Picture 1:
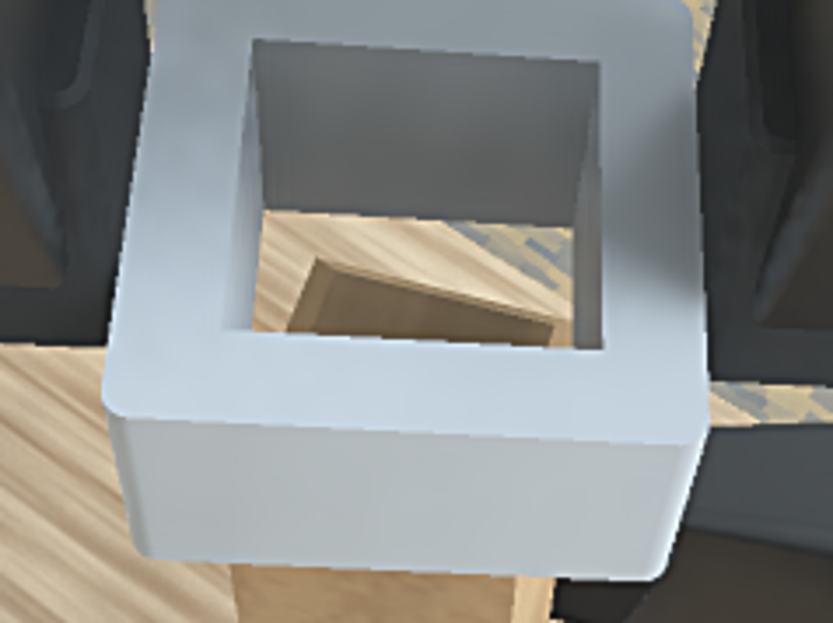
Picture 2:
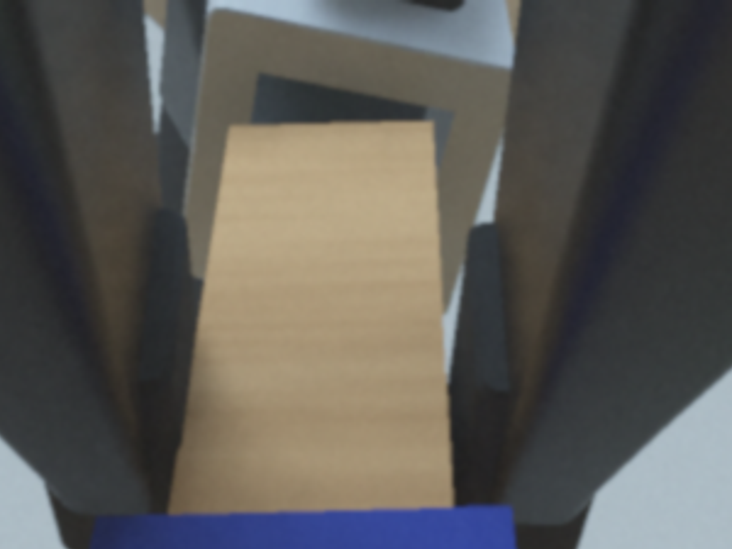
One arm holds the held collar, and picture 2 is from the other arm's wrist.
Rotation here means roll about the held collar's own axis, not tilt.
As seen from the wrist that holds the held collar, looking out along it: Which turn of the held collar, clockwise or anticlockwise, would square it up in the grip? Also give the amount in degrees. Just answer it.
0 degrees
